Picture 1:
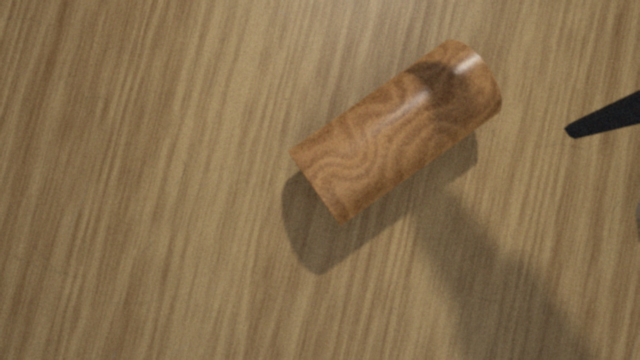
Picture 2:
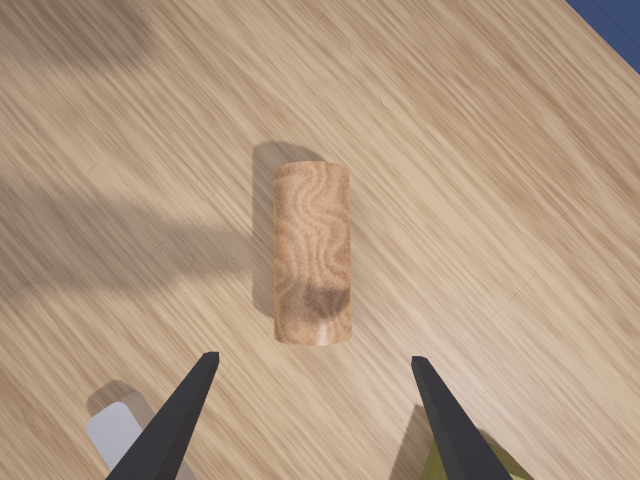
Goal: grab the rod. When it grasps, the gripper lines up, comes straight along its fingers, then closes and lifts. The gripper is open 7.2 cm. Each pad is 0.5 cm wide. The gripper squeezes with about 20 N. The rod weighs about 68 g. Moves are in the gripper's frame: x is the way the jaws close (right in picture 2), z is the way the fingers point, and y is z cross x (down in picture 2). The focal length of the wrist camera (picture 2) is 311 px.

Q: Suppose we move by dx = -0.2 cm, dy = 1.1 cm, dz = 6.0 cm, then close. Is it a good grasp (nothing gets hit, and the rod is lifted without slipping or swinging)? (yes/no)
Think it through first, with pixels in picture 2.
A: Open fingertips: (249, 295) and (376, 298)
Their height above the table: 0.9 cm
Way in: clear.
The fingers overlap it by 3.7 cm from their tips.
Width at the pads: 4.0 cm
Once gripped, the pads press on it head-on.
Weight: about 68 g
Center of mass: (312, 252)
The pads can hold that.
Answer: yes

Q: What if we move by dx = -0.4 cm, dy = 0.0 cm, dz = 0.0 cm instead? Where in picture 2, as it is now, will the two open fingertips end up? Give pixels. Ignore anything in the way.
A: (207, 355) and (400, 360)

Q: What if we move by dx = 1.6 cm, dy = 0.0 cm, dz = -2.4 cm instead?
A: (247, 414) and (485, 419)

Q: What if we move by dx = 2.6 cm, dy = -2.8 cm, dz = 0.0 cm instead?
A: (288, 292) and (498, 297)

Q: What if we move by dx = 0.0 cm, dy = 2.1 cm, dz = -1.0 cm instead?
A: (215, 421) and (411, 425)

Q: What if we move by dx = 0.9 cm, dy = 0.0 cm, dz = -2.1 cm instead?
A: (227, 404) and (458, 409)

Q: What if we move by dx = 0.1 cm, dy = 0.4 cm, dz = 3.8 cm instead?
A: (246, 307) and (392, 310)
